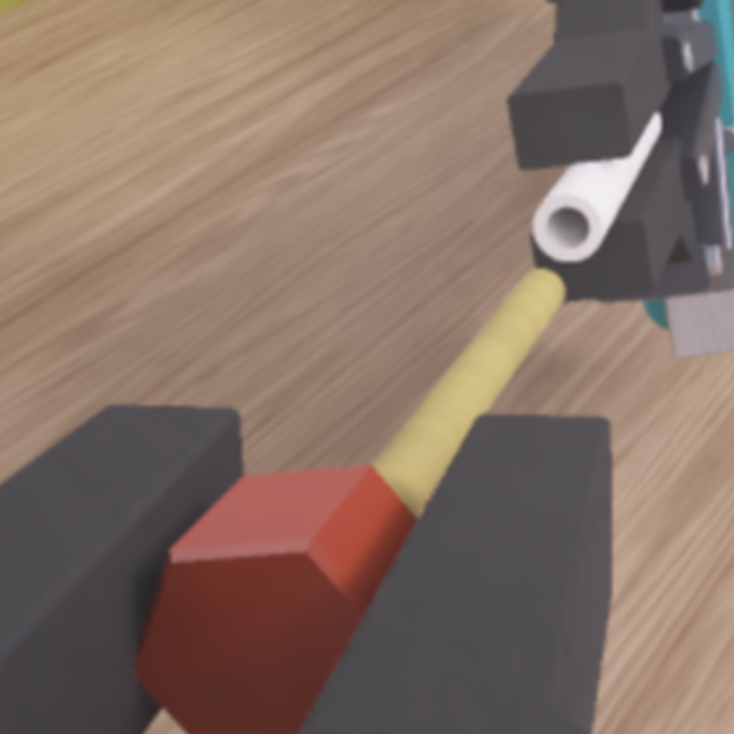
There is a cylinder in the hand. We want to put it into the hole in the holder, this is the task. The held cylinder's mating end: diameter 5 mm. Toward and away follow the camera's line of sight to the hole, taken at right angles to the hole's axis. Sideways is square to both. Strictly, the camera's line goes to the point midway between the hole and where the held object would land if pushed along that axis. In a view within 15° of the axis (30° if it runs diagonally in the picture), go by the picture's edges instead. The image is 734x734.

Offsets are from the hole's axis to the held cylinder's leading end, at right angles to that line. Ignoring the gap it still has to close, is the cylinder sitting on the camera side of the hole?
No
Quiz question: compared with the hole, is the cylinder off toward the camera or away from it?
Away from it
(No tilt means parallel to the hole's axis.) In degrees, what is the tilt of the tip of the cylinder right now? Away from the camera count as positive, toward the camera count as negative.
-1.7°
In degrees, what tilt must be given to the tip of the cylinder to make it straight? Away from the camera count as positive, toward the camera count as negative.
+1.7°
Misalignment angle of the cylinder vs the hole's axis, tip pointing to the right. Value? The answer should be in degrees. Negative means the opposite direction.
+2.4
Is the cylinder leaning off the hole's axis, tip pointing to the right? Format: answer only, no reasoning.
yes
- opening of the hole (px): (568, 227)
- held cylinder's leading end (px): (541, 291)
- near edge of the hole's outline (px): (579, 209)
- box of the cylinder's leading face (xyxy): [518, 269, 564, 313]
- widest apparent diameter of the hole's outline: 45 px
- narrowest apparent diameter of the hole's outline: 42 px
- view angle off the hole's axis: 20.3 deg
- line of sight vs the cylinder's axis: 24.9 deg
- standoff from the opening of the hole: 13.6 mm
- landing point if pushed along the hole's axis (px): (565, 251)
